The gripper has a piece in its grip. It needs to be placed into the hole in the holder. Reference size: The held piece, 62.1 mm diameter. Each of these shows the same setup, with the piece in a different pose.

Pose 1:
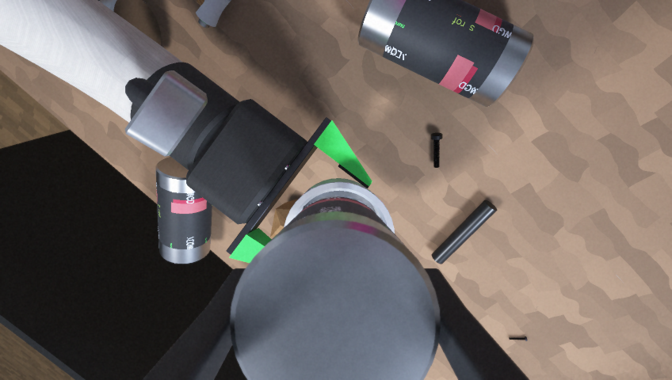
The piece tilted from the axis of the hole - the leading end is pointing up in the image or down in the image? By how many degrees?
down, 2 deg
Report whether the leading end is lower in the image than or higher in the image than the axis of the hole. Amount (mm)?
higher, 2.5 mm
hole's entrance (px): (338, 237)
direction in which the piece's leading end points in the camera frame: [0.01, -0.05, 1.00]

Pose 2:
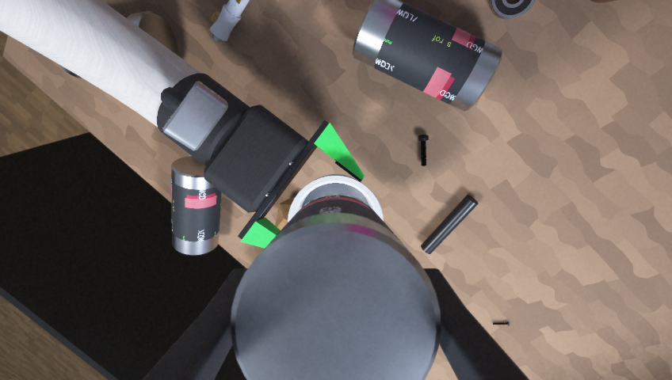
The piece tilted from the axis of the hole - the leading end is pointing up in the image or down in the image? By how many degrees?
0 deg
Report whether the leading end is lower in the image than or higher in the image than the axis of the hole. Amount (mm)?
lower, 0.5 mm
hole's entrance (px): (335, 223)
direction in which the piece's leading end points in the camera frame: [0.00, -0.06, 1.00]
